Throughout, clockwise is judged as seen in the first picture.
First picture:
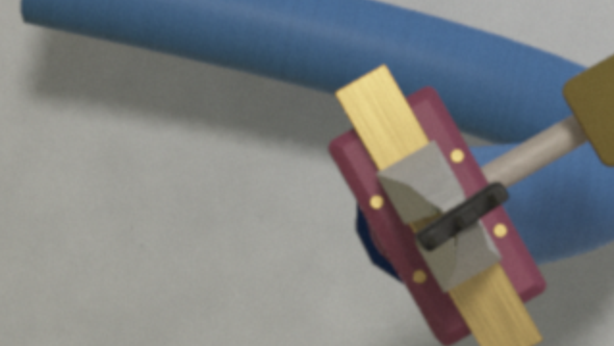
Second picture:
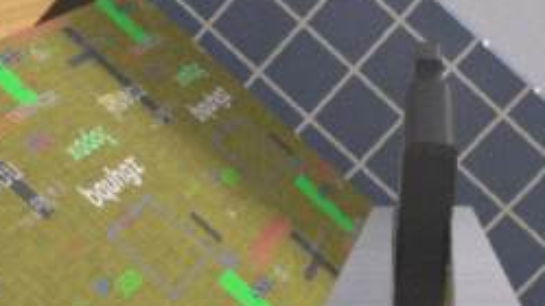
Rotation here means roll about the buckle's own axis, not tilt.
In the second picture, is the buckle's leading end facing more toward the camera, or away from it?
away
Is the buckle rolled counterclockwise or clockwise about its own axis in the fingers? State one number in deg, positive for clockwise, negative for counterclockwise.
-4.1
